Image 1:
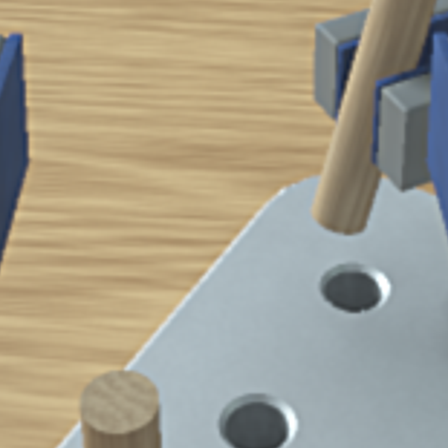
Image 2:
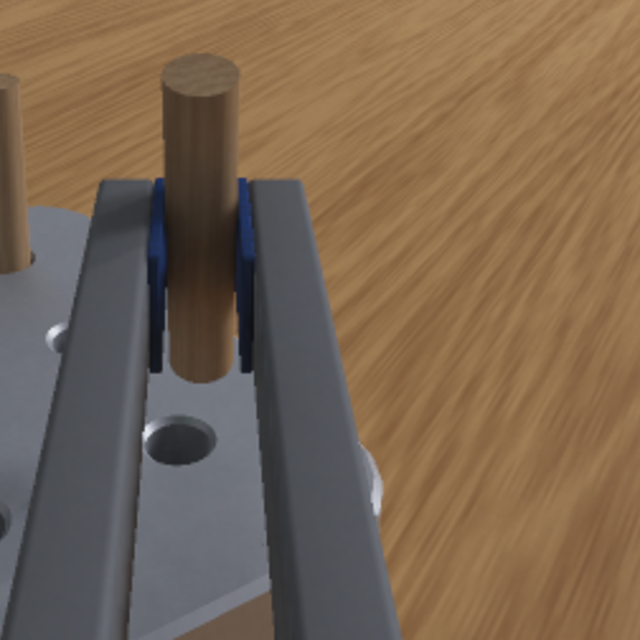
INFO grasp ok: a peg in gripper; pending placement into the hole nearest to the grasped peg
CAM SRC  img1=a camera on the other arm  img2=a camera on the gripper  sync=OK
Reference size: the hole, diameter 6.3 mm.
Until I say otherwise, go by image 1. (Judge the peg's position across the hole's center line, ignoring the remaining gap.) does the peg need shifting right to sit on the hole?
yes
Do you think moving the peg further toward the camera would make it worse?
No
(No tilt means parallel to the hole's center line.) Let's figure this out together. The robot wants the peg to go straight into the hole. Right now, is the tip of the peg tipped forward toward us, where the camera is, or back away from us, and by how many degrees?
Forward toward us, 8.0 degrees.
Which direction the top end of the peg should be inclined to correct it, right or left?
It should be inclined to the left.
